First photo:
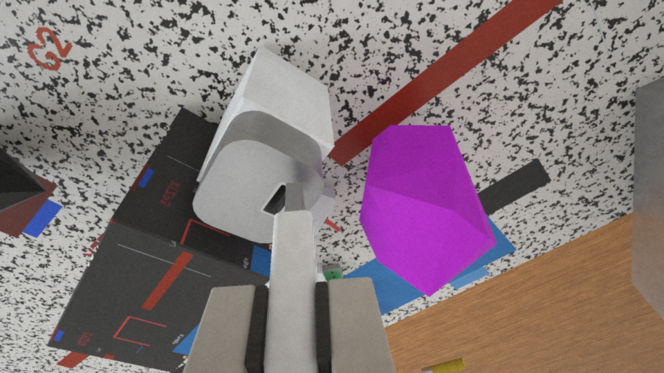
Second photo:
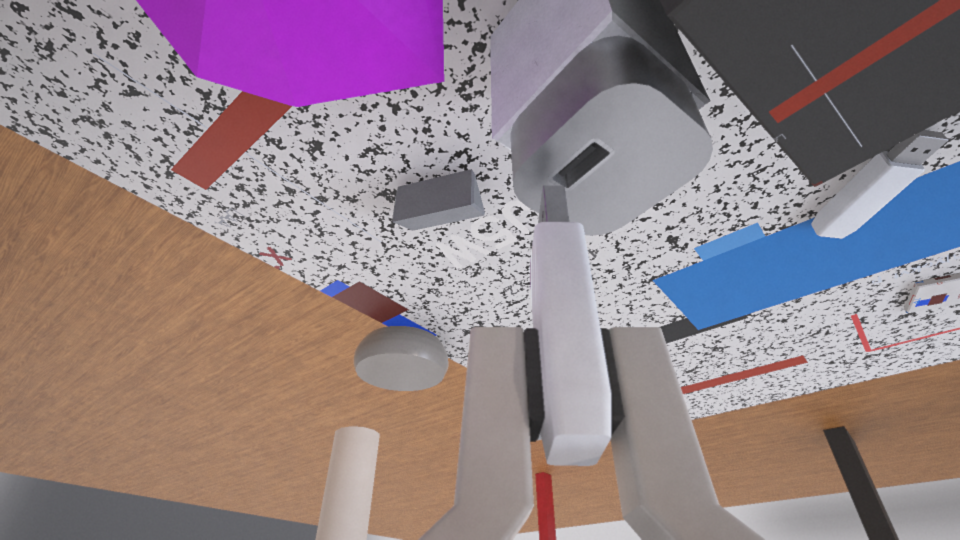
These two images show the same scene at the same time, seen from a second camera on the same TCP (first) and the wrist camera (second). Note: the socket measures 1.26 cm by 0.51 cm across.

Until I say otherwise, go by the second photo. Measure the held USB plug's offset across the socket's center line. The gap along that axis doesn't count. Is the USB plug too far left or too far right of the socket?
left
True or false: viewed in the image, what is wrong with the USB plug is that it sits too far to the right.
False
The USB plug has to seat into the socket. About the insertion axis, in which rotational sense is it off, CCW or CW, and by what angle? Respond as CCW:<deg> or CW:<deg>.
CCW:37
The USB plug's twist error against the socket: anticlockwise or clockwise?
The twist error is anticlockwise.
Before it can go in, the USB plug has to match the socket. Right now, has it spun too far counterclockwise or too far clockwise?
counterclockwise
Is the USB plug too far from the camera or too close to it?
Too far from the camera, by 4.4 mm.
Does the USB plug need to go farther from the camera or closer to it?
Closer to the camera, by 4.4 mm.
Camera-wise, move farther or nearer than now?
Nearer
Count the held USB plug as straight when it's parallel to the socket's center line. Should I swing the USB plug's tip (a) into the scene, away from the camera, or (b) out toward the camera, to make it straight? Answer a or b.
b
